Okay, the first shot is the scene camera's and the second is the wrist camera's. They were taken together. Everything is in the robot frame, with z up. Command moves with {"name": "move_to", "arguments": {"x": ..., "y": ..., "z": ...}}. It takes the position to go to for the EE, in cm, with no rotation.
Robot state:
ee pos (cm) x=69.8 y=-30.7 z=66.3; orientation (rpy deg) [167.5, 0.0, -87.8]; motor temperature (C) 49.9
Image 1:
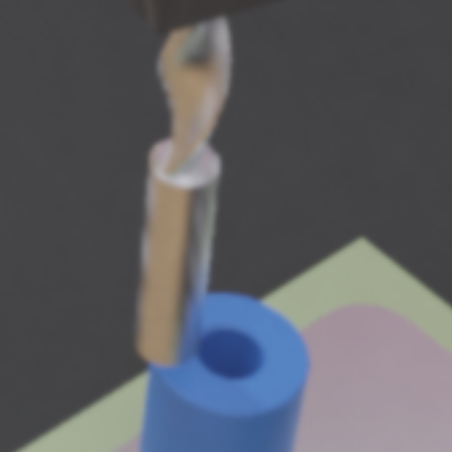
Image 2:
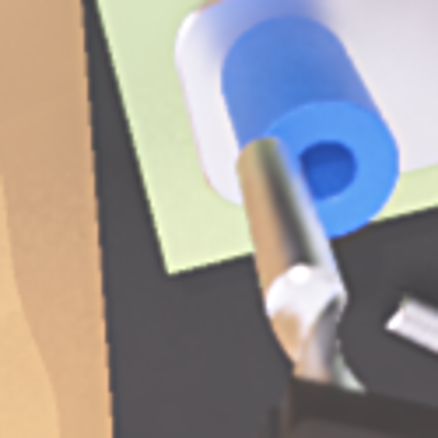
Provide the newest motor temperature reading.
49.9 C
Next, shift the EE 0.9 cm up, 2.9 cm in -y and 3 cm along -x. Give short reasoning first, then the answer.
Now at x=69.8 y=-30.7 z=66.3
Move by x=-3.0 y=-2.9 z=0.9
x: 69.8 - 3.0 = 66.8
y: -30.7 - 2.9 = -33.6
z: 66.3 + 0.9 = 67.2
Answer: {"name": "move_to", "arguments": {"x": 66.8, "y": -33.6, "z": 67.2}}
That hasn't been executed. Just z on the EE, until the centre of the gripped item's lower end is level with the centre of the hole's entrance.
{"name": "move_to", "arguments": {"x": 69.8, "y": -30.7, "z": 66.1}}
